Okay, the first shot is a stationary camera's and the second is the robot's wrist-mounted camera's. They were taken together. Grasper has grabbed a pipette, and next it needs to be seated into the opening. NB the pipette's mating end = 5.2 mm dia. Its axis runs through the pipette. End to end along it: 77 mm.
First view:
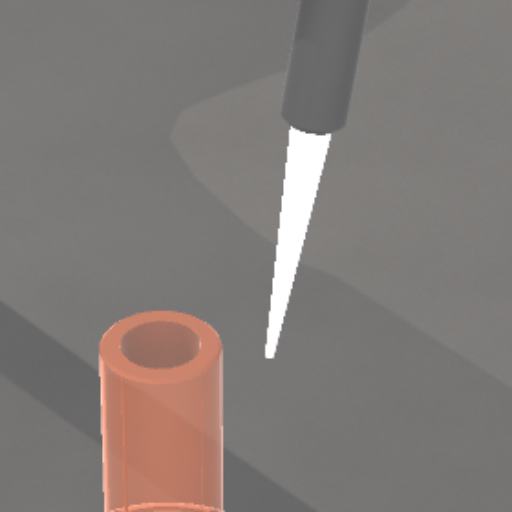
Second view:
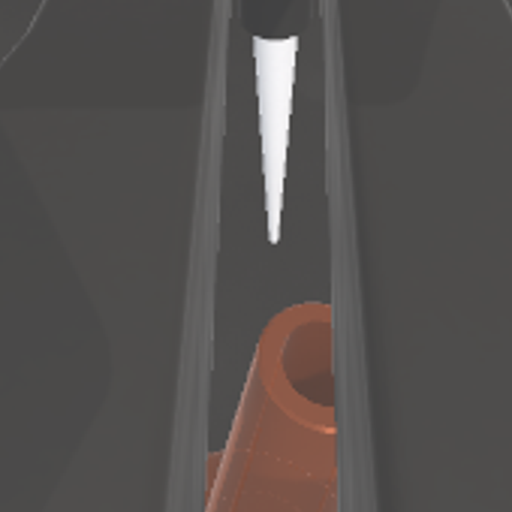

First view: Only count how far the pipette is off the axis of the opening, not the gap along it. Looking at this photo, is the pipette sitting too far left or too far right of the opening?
It's sitting too far right.
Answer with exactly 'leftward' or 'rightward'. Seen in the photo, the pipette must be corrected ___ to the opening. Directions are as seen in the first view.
leftward
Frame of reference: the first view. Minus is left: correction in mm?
-14 mm
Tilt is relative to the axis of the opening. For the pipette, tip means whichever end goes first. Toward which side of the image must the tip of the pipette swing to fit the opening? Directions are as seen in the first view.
Right
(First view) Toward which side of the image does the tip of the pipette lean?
Left
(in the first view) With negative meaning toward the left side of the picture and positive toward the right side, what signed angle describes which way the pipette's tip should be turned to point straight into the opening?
+9°
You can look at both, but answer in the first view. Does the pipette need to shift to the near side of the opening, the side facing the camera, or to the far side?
far
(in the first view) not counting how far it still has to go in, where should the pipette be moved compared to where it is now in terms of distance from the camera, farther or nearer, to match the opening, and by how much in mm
farther, 6 mm
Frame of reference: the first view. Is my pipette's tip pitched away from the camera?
No.
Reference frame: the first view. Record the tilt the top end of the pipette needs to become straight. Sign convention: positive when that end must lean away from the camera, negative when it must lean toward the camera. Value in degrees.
-8°
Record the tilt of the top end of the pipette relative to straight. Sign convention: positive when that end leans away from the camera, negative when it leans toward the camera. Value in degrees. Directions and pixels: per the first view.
8°
